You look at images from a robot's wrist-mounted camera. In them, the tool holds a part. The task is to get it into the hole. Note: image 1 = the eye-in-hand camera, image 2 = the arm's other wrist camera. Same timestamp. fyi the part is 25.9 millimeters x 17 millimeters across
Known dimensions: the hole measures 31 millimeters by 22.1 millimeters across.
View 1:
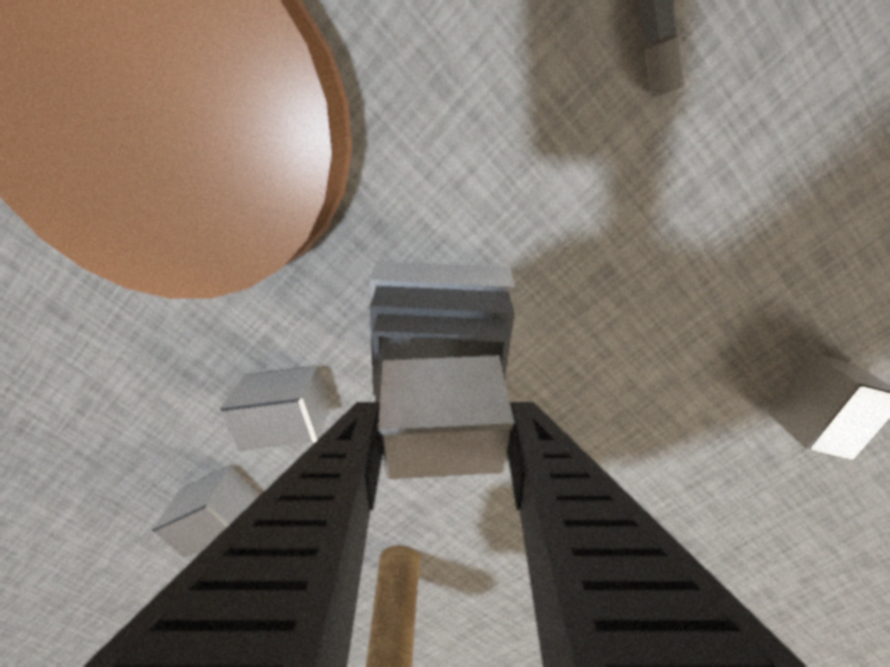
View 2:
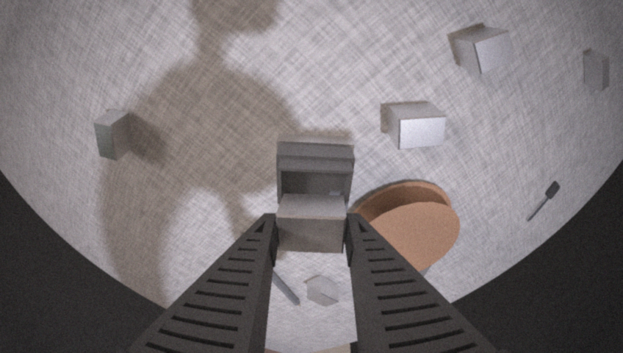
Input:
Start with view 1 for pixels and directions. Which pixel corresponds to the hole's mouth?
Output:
(439, 375)

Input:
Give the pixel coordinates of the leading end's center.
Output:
(441, 381)

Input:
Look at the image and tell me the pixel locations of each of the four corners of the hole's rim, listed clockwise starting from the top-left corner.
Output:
(378, 336), (504, 342), (494, 411), (380, 406)

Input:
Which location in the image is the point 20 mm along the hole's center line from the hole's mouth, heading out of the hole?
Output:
(438, 429)

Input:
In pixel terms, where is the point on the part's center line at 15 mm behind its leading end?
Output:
(445, 433)

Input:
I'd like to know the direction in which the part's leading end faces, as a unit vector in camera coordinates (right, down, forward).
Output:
[-0.06, -0.65, 0.76]

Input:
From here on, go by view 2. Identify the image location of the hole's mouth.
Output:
(314, 192)

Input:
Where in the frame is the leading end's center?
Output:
(313, 210)

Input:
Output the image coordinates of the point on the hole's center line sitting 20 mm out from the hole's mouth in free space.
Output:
(314, 221)

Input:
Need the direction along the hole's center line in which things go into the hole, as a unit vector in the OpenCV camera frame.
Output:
[0.00, -0.51, 0.86]

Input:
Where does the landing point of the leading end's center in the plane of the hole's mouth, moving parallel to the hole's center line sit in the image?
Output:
(313, 200)

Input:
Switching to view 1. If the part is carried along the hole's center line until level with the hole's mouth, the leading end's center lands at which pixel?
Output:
(441, 362)

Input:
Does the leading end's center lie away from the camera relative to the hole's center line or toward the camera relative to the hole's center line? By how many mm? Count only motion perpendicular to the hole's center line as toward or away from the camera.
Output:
4.2 mm toward

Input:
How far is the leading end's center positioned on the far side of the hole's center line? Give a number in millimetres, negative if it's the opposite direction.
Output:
-4.2

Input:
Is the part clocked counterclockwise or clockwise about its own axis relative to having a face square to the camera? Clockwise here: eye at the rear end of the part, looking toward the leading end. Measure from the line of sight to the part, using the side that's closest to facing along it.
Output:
Clockwise

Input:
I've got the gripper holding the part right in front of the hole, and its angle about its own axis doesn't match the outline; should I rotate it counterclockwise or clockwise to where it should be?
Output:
Rotate it 3° clockwise.

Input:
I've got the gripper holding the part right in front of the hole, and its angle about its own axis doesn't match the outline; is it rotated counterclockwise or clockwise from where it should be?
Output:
It's rotated 3° counterclockwise from where it should be.

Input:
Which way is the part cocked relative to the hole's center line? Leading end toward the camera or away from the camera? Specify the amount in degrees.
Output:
10° toward

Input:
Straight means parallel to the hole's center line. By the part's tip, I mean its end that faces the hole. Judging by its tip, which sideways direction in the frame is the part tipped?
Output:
Left

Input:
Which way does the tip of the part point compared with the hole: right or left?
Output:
Left

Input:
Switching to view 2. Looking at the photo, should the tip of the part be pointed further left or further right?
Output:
It should be pointed further left.
